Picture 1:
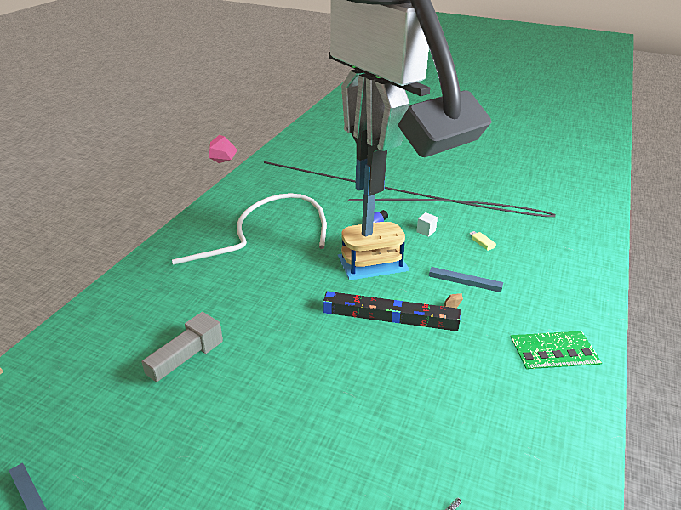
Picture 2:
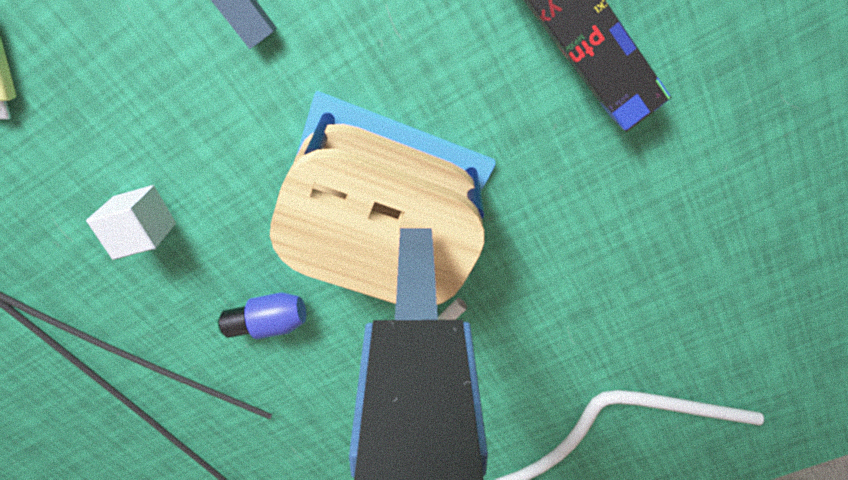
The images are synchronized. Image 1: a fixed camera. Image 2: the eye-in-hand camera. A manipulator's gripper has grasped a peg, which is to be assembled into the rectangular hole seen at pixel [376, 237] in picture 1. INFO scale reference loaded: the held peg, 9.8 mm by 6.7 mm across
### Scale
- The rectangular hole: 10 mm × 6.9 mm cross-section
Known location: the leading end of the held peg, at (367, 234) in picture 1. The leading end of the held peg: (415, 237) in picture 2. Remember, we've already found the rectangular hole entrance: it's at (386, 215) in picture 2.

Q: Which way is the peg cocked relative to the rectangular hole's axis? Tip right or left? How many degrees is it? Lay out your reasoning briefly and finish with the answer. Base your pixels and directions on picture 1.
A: Tip at (367, 234)
30 mm back along its center line: (368, 210)
If it were straight, that would be at (367, 208)
The difference has a component of 1.0 px right
At about 0.97 px/mm, that's 1.0 / 0.97 = 1.0 mm
Its back end leans asin(1.0 / 30) = 2° that way, so its tip points left
=> 2° left
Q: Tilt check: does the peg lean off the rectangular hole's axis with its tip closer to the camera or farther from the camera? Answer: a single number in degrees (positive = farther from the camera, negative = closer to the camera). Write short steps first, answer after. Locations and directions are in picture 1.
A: If it were straight, the peg would be seen about 60° from end-on
It's seen about 56° from end-on
Its back end leans 60 - 56 = 4° closer to the camera, so its tip points farther from the camera
=> 4
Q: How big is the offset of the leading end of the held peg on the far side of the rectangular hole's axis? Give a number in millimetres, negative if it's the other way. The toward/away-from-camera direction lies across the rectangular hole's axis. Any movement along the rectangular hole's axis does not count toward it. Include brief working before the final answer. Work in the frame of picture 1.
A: Picture 1: tip at (367, 234), rectangular hole at (376, 237)
Picture 2: tip at (415, 237), rectangular hole at (386, 215)
Let g be the gap along the axis, d the offset away from picture 1's camera, and s the offset to the right in picture 1
s ≈ -10.0 mm
In picture 1 it looks 3.5 mm out along the axis: 0.87 g + 0.5 d = 3.5
In picture 2 it looks 10.0 mm across the axis (right is positive): -0.53 d - 0.85 s = 10.0
Solving: g = 5.6 mm, d = -2.8 mm
=> -2.8
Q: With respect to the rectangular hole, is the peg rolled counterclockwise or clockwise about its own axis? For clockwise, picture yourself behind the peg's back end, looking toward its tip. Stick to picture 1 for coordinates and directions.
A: Counterclockwise
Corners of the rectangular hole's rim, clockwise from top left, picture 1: (370, 236), (379, 235), (381, 238), (372, 239)
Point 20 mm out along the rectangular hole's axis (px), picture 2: (380, 252)
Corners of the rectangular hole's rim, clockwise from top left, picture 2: (374, 201), (405, 212), (397, 229), (367, 219)
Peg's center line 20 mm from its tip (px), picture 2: (416, 272)
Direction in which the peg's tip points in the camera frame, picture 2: [-0.01, -0.49, 0.87]
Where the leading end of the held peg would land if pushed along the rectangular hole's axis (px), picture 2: (416, 227)
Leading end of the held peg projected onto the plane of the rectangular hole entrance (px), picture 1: (366, 238)
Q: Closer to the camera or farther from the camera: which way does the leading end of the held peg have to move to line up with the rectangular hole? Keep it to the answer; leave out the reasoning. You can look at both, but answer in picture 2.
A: Closer
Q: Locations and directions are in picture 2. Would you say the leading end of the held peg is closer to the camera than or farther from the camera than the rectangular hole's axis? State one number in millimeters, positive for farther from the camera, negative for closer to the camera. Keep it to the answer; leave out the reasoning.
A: 3.4
